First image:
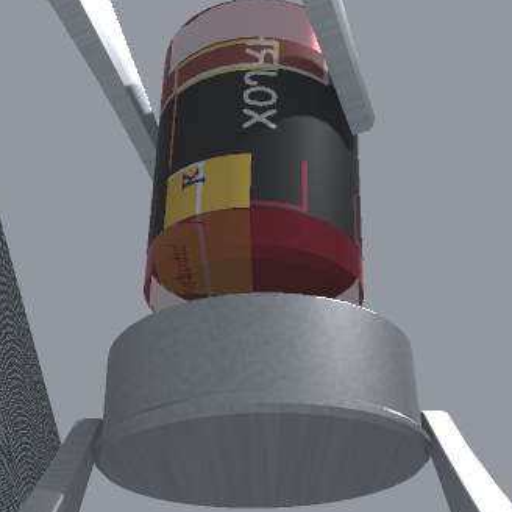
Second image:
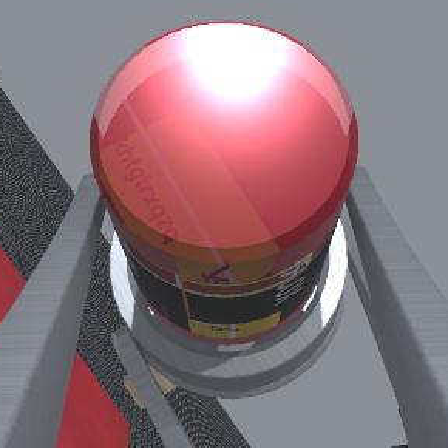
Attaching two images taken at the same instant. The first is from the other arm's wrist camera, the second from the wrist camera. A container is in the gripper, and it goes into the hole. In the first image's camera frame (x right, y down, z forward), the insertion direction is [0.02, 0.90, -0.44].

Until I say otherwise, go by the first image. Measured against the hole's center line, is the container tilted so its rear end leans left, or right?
Right

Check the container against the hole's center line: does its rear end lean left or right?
Right

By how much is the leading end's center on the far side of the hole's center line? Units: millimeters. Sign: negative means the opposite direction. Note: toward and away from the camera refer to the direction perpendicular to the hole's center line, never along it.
-3.5

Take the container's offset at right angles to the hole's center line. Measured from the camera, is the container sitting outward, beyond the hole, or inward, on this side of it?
Inward

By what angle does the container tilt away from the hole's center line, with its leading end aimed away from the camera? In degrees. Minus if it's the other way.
2

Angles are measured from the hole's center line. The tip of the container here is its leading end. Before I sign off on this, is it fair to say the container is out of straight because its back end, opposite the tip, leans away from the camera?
No

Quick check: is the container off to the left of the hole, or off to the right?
It's off to the left.

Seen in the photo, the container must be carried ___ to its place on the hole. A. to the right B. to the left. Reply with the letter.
A
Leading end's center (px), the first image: (253, 308)
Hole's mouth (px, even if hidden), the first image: (260, 365)
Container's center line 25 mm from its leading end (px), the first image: (255, 215)
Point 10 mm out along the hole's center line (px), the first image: (259, 326)
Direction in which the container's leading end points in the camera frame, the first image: [-0.02, 0.91, -0.41]
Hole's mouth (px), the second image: (227, 251)
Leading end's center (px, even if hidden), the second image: (227, 248)
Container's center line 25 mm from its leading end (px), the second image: (226, 215)
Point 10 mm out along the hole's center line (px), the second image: (225, 239)
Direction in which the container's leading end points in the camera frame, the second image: [-0.01, 0.51, 0.86]
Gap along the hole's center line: 12.9 mm
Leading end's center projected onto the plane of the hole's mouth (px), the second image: (230, 264)
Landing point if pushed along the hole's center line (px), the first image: (254, 359)

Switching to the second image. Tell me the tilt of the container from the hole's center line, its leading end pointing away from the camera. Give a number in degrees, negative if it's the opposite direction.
1

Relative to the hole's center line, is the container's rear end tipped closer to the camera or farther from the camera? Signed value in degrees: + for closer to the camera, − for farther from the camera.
1
